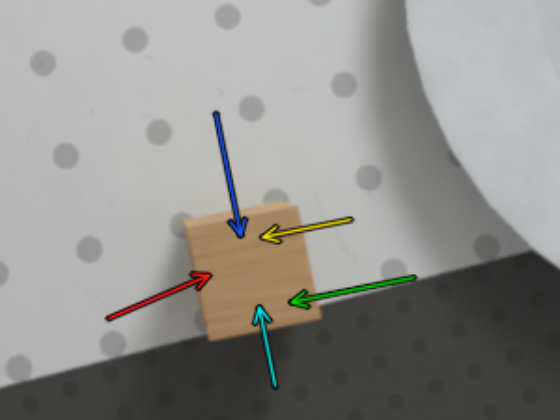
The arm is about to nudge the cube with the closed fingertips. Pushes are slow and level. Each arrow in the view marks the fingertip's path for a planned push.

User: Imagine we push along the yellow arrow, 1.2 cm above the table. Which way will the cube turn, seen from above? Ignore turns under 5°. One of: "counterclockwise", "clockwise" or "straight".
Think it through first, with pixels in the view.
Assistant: The push goes from (351, 219) to (263, 237).
In the view, it goes mostly left.
The center of mass is at (247, 266).
The push's line passes above the center of mass.
Pushing left, above the center of mass, turns it counterclockwise.
Answer: counterclockwise
